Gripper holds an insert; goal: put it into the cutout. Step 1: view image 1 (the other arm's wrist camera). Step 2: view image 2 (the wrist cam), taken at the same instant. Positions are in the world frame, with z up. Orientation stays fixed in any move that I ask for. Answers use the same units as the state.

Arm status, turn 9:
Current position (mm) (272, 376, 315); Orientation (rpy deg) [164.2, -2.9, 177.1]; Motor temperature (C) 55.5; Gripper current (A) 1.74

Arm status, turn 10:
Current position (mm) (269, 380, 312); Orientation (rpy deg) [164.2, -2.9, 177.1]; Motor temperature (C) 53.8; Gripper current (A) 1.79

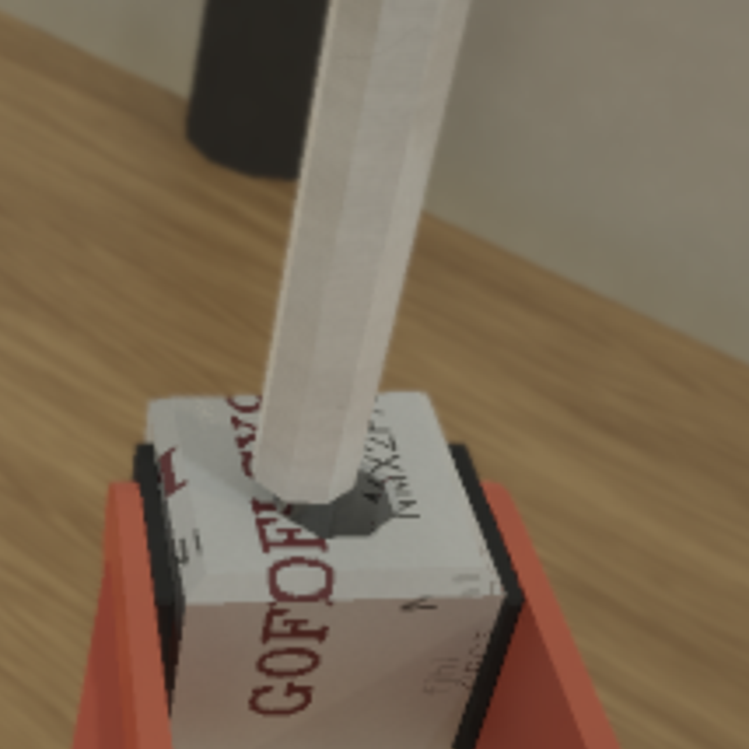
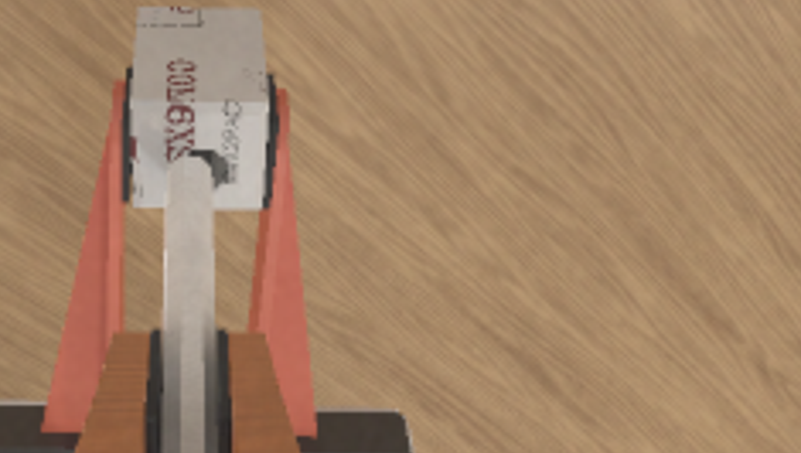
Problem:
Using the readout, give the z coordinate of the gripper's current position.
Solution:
312 mm

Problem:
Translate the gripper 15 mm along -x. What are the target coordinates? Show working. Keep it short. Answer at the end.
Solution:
Now at (269, 380, 312)
Move by (-15, 0, 0)
x: 269 - 15 = 254
y: 380 + 0 = 380
z: 312 + 0 = 312
So: (254, 380, 312)

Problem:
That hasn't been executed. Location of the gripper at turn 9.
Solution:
(272, 376, 315)

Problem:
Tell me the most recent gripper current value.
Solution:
1.79 A
